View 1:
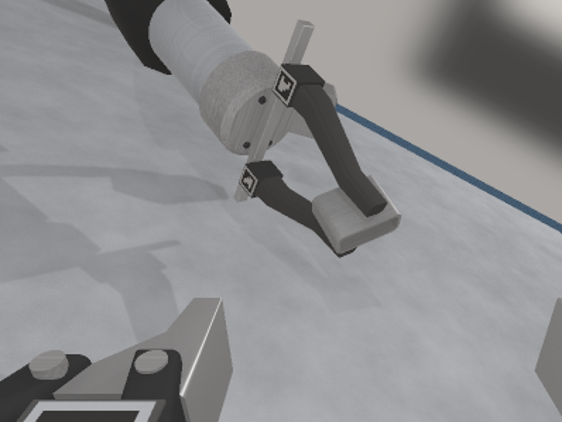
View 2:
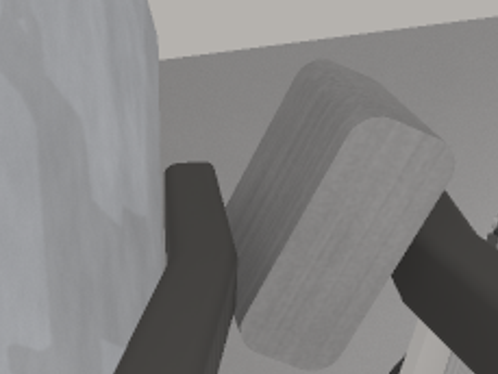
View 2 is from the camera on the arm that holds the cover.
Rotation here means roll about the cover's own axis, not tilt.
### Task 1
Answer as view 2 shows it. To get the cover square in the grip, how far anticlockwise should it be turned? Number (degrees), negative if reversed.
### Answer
27
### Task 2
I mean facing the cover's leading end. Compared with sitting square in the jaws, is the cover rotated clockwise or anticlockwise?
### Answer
anticlockwise
